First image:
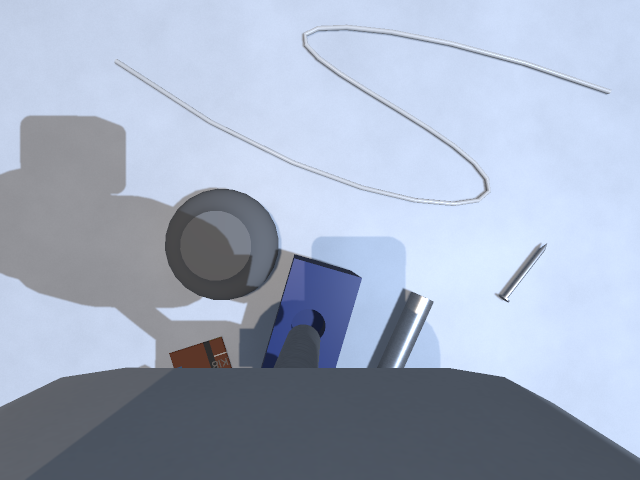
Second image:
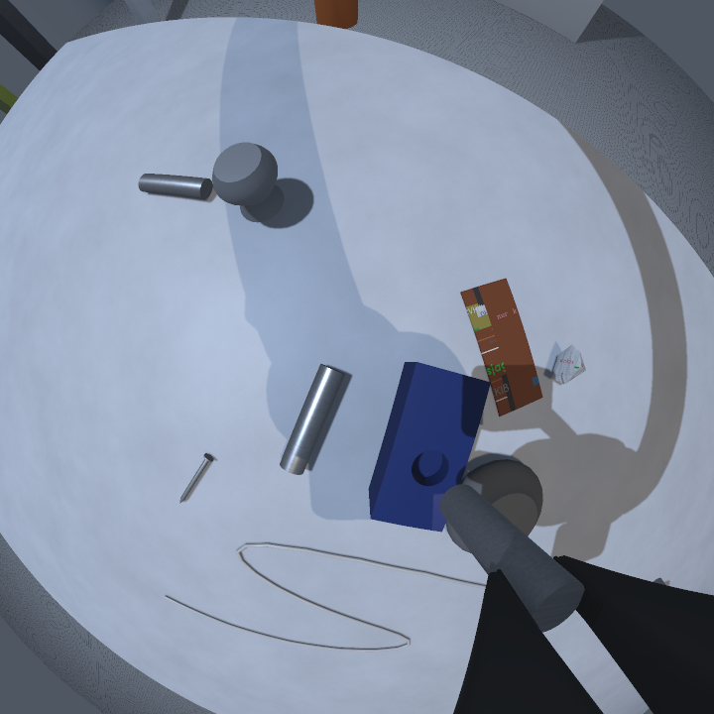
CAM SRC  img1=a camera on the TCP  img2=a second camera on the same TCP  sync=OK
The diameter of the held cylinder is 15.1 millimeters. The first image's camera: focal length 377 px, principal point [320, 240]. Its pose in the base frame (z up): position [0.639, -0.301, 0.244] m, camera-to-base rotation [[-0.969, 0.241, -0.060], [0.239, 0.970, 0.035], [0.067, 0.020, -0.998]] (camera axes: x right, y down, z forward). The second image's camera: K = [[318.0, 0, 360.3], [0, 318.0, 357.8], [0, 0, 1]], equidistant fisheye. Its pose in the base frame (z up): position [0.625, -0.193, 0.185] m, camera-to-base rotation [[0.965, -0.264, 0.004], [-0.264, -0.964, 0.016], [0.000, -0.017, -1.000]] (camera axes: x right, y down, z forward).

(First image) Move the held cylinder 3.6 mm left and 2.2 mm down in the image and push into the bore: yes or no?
No. That move goes the wrong way. Swing the held cylinder's rear end 5 degrees right, pivoting on its leading end. Shift the held cylinder 3.6 mm right and 2.2 mm down in the image. Then slide it straight in.
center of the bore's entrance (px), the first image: [308, 326]
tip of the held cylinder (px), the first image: [303, 341]
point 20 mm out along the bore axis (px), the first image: [309, 336]
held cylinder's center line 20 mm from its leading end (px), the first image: [299, 355]
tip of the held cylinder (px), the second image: [458, 502]
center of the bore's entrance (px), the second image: [430, 468]
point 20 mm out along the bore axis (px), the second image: [440, 483]
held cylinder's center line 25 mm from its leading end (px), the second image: [487, 533]
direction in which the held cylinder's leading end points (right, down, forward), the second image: [-0.09, 0.00, 1.00]
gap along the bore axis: 35.9 mm
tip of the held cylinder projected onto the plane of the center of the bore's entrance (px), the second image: [437, 472]
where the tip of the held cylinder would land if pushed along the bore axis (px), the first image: [301, 322]
